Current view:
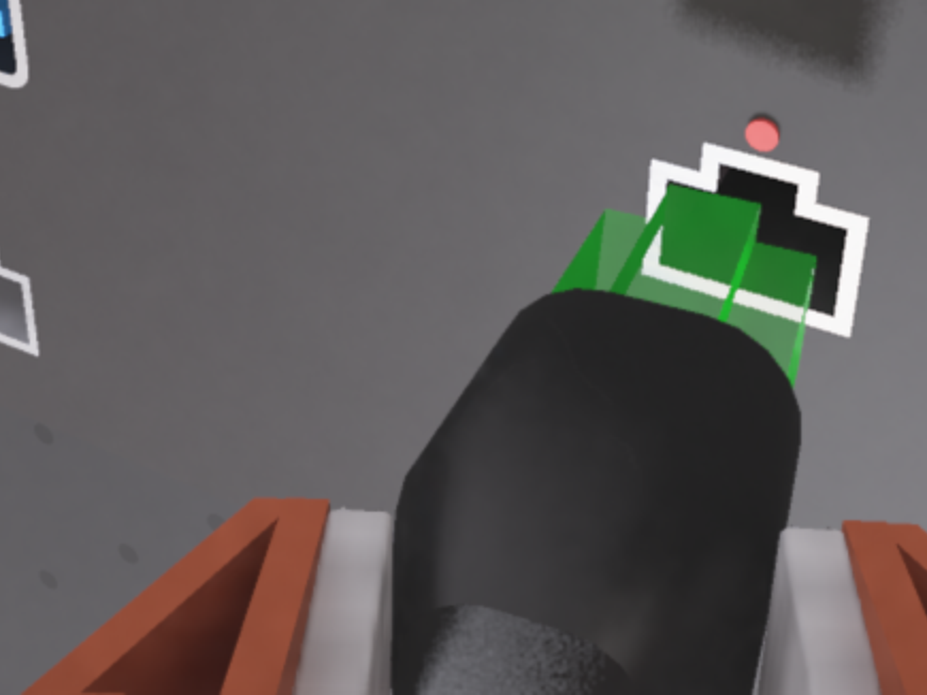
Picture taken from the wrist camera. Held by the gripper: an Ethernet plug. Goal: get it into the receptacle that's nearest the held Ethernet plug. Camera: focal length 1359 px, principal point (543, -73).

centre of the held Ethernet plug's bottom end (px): (701, 285)
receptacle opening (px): (749, 247)
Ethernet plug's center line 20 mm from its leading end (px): (613, 495)
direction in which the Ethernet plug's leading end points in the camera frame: [0.29, -0.18, 0.94]
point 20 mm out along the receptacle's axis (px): (639, 458)
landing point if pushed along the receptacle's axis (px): (759, 180)
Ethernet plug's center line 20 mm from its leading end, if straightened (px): (554, 551)
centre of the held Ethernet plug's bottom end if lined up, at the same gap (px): (692, 357)

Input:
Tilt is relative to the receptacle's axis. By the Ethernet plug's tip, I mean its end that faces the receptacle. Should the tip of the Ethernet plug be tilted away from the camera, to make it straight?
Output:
No

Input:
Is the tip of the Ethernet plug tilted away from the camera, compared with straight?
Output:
Yes

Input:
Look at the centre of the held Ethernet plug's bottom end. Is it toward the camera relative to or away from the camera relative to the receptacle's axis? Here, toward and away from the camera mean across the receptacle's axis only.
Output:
toward

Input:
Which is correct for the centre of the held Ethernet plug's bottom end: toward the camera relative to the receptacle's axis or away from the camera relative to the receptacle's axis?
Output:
toward

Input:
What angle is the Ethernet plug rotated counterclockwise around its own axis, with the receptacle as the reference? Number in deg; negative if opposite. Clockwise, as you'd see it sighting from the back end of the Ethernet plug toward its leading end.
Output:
0
